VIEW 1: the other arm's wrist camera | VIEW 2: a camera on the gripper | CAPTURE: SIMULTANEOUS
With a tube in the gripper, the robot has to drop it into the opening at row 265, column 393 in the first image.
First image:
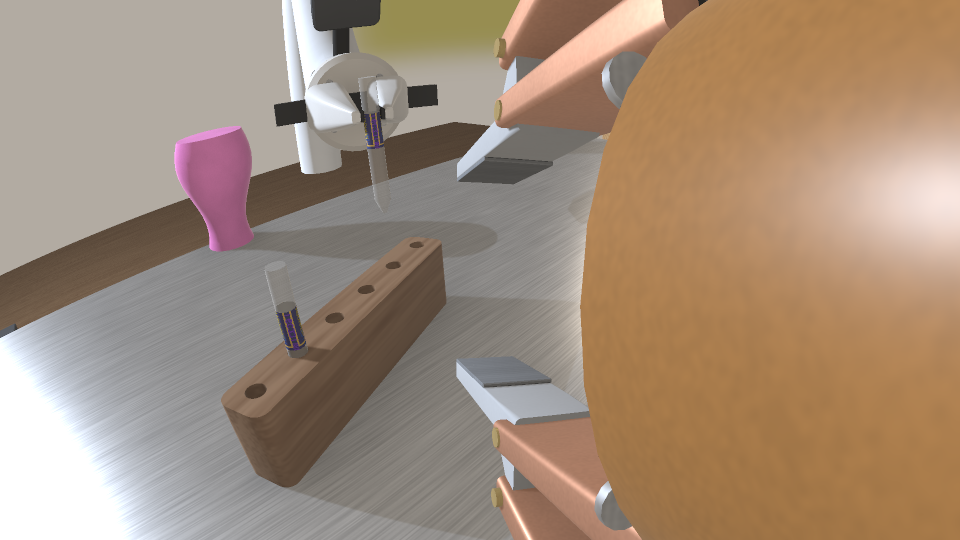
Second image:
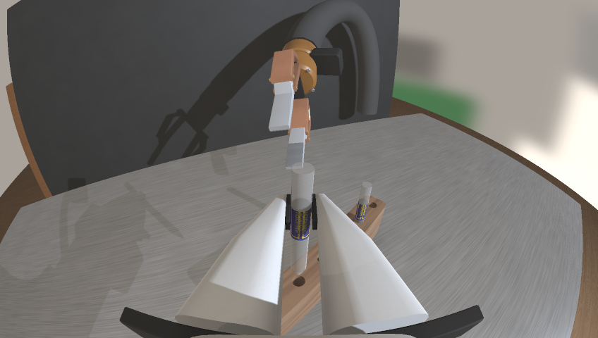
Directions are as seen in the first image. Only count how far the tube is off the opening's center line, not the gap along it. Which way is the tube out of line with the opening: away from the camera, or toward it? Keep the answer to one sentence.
It is out of line away from the camera.
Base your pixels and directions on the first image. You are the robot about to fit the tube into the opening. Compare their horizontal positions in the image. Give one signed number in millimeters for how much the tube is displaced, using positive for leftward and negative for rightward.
+1.2 mm
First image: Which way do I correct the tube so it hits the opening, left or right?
right
